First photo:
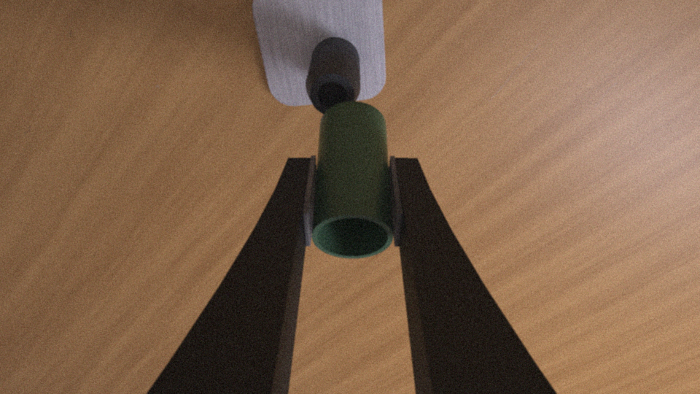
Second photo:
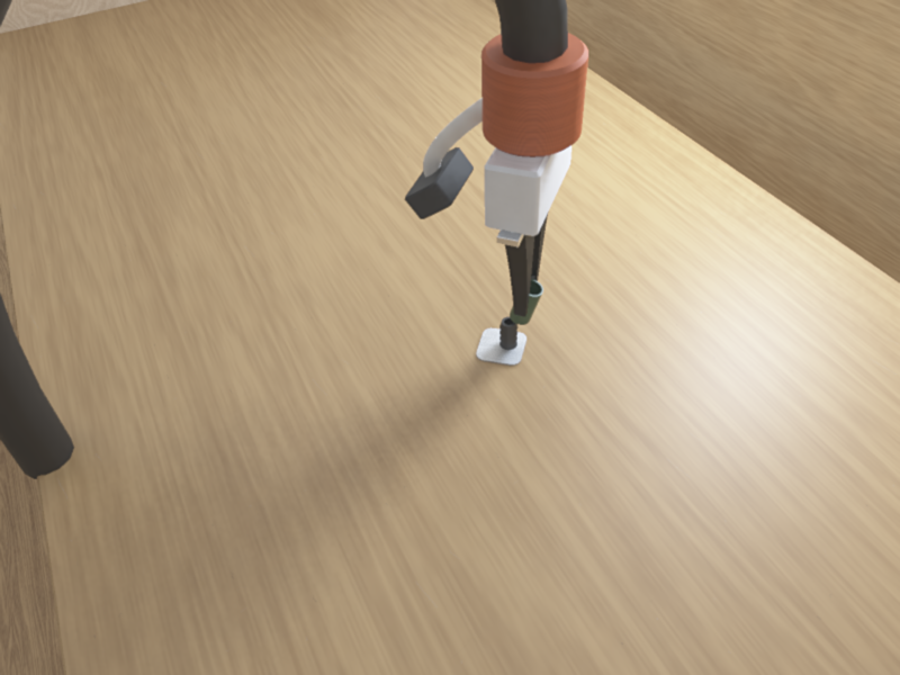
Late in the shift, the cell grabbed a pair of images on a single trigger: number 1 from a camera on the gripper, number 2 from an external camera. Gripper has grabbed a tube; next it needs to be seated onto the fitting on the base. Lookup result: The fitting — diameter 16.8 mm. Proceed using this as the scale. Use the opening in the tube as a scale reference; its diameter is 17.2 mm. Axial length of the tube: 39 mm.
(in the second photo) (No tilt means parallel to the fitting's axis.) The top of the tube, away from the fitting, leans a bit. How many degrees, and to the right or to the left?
15° to the right

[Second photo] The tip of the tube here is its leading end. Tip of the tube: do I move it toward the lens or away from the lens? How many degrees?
Toward the lens, 5°

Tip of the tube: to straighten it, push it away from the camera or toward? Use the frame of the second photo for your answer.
Toward

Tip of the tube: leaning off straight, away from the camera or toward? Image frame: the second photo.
Away

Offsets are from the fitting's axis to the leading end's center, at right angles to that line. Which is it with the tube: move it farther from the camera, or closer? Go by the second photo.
Move it closer to the camera, 3.4 mm.

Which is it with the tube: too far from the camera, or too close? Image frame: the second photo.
Too far from the camera, 3.4 mm.

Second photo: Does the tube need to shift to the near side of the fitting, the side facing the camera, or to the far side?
near

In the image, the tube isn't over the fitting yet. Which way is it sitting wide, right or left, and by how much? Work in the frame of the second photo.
Right, 9.9 mm
